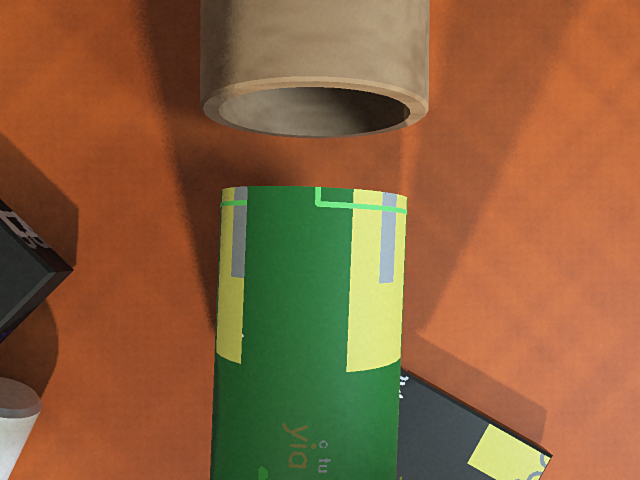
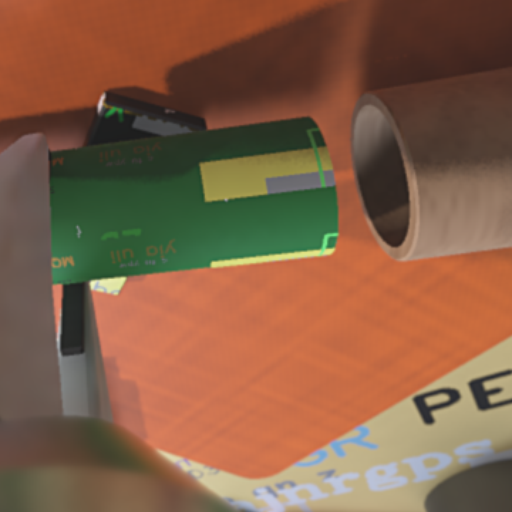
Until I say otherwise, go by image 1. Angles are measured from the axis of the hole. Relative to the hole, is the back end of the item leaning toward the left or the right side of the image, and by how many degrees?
Toward the left side, 1.8 degrees
